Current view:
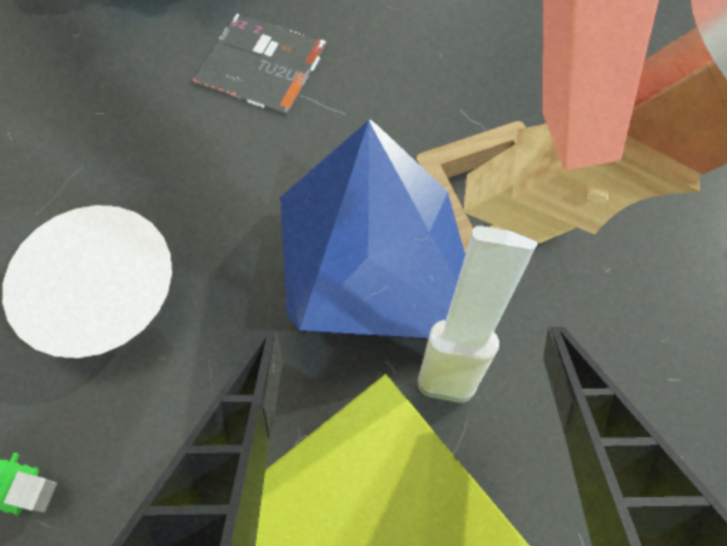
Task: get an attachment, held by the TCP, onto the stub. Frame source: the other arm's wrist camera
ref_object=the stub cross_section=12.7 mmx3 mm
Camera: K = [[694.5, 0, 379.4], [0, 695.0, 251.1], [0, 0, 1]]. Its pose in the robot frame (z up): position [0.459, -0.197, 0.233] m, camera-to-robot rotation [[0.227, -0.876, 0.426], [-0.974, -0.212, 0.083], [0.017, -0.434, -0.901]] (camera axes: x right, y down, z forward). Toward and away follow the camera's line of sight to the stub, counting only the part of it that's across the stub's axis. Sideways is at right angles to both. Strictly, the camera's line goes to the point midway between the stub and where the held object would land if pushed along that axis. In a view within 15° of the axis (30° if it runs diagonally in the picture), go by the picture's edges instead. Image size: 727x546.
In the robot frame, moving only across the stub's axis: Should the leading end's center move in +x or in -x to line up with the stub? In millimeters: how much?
+x, 0.6 mm
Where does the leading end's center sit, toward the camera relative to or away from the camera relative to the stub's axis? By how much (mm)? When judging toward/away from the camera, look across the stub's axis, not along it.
Toward, 0.9 mm
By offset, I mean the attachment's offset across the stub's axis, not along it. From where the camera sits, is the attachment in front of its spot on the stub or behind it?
in front
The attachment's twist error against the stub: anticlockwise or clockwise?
The twist error is anticlockwise.
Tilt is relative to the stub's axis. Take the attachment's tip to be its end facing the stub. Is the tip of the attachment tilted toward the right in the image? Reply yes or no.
no
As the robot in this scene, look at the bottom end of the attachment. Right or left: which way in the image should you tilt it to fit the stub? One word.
right
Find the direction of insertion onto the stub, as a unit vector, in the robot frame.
[0.00, 0.00, -1.00]
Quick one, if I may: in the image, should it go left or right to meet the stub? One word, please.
right
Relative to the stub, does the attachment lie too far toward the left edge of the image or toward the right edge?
It lies too far toward the left edge.
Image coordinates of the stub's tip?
[504, 237]
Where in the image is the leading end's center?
[503, 209]
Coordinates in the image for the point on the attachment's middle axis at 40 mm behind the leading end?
[694, 110]
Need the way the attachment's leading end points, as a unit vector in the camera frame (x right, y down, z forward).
[-0.49, 0.28, 0.82]
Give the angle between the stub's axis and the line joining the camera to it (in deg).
29°
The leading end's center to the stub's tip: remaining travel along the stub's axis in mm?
11.3 mm
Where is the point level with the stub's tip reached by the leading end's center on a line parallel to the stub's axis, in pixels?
[493, 237]
